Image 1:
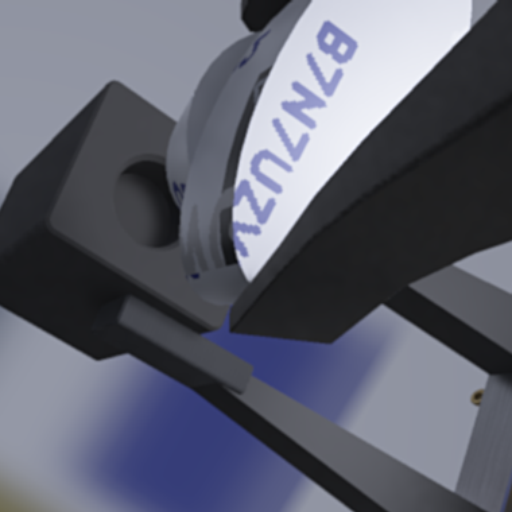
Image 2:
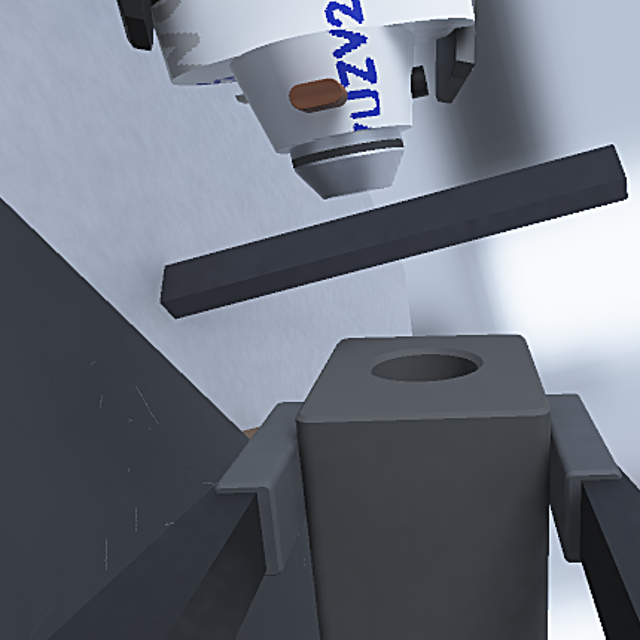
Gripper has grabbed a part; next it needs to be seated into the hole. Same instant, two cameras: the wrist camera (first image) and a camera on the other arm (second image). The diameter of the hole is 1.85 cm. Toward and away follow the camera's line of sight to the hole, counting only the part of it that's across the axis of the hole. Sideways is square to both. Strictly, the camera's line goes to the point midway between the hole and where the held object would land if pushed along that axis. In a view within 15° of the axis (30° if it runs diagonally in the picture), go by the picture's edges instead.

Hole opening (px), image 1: (155, 202)
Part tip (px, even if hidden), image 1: (206, 179)
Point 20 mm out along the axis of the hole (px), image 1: (216, 165)
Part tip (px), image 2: (358, 192)
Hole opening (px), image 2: (424, 363)
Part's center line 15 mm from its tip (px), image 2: (334, 97)
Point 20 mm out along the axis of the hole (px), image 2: (419, 246)
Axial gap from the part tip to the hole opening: 28 mm
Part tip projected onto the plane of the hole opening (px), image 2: (370, 357)
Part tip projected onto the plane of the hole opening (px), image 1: (119, 231)

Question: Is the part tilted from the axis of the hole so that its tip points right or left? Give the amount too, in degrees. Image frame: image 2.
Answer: 10° right

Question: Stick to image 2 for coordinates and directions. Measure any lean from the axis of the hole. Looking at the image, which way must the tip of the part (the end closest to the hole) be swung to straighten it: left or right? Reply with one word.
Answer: left

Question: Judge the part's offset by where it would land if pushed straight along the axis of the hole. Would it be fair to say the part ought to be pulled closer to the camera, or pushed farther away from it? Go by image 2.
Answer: pulled

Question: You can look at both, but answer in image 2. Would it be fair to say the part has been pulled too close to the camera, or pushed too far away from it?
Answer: pushed

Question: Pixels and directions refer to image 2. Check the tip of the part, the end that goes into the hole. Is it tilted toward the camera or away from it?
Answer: Toward the camera

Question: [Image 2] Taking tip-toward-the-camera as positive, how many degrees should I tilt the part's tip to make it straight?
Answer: -4 degrees

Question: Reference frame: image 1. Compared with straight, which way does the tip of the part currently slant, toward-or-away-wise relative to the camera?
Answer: Away from the camera
